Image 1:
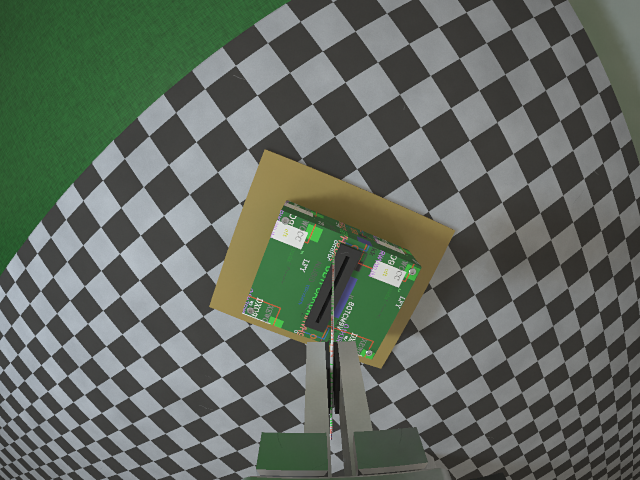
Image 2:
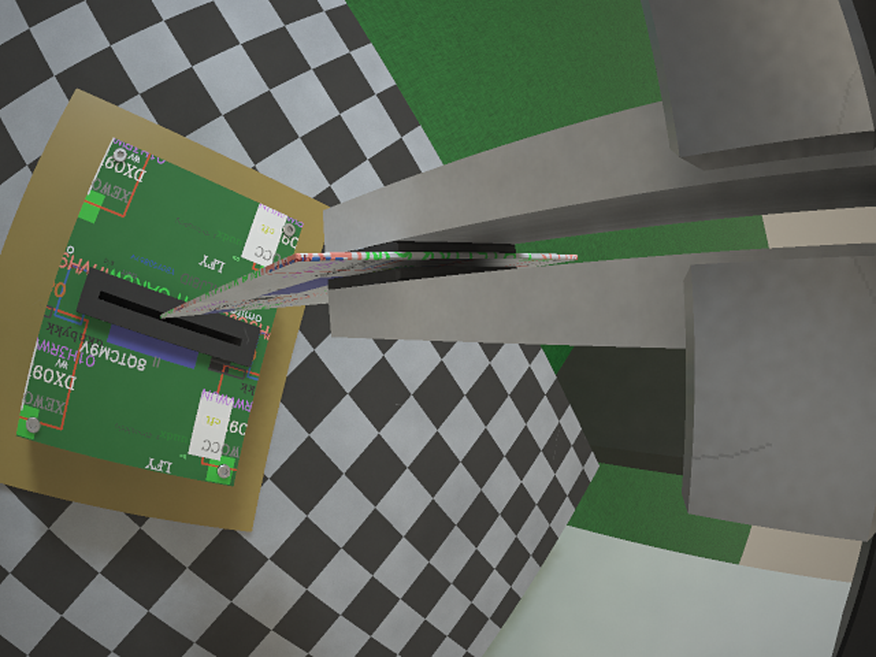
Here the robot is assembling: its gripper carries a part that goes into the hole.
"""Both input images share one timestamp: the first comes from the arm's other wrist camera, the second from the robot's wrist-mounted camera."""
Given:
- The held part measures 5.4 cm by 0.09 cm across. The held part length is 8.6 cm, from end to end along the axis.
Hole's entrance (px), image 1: (332, 290)
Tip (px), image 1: (333, 298)
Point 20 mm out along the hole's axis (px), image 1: (332, 302)
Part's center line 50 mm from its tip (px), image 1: (332, 342)
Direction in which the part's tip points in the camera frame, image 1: [0.04, -0.26, 0.96]
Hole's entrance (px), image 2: (171, 319)
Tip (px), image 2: (253, 308)
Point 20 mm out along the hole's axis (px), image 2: (183, 318)
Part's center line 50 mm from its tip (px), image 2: (342, 285)
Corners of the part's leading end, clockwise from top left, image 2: (165, 314), (331, 300), (331, 303), (165, 317)
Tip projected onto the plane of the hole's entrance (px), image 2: (211, 314)
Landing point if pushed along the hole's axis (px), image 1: (331, 271)
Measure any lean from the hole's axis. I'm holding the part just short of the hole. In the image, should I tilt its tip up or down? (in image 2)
Up
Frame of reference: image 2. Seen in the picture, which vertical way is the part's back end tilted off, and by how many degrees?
Up, 2°
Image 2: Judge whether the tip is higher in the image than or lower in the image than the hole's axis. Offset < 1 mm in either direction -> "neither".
Higher
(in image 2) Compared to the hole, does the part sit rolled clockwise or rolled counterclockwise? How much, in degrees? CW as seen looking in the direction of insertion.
Counterclockwise, 23°
